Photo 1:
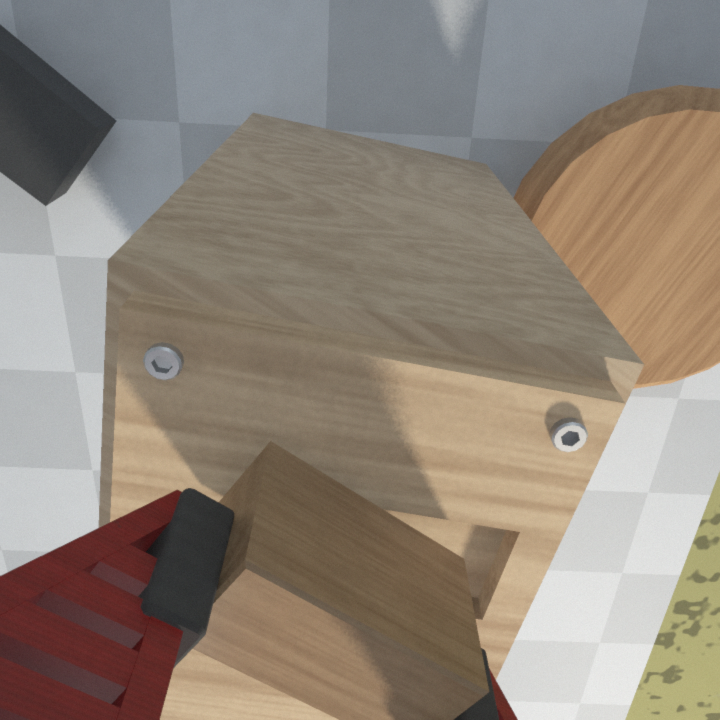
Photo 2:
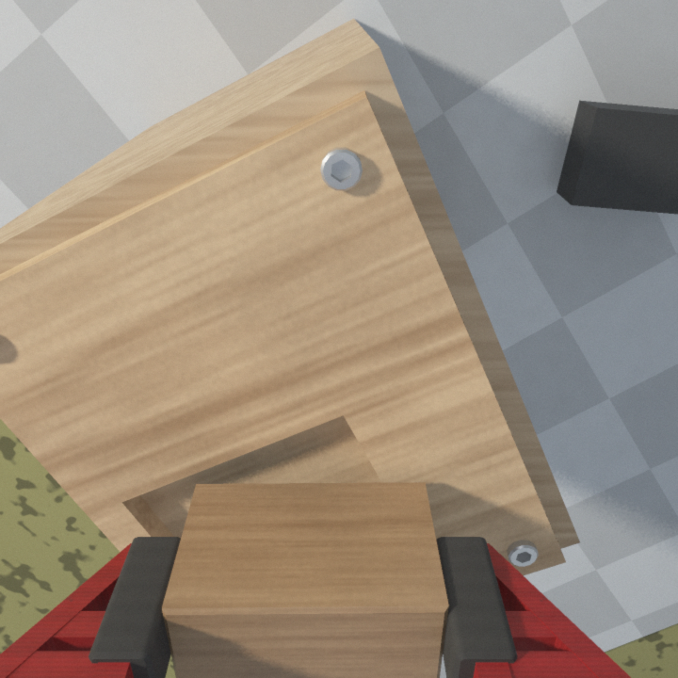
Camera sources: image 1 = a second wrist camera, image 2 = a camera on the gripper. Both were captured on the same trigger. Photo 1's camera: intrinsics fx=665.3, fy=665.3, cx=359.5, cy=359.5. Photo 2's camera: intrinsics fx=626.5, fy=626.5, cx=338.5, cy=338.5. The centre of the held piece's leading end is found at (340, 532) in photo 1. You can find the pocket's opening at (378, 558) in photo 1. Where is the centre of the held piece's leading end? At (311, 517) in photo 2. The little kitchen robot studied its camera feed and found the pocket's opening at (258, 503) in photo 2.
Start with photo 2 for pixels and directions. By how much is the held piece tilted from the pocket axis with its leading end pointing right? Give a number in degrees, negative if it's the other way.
-1
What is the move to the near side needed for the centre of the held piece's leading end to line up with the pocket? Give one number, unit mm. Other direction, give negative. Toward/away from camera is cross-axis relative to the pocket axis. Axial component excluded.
1
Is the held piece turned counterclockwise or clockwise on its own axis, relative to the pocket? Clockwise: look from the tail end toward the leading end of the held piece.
Clockwise
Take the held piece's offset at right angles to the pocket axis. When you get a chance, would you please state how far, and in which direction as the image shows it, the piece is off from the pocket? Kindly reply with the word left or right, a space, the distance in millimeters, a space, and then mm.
right 8 mm
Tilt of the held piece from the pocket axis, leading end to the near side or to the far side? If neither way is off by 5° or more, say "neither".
neither
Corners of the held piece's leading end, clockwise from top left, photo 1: (272, 443), (458, 556), (399, 609), (217, 507)
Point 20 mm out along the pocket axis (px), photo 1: (383, 687)
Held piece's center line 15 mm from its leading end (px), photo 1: (337, 622)
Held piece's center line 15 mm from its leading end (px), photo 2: (308, 605)
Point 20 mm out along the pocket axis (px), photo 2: (239, 623)
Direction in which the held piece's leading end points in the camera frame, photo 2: [-0.01, -0.48, 0.88]
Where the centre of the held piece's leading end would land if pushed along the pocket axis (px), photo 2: (312, 511)
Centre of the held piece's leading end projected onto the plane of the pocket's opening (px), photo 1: (340, 526)
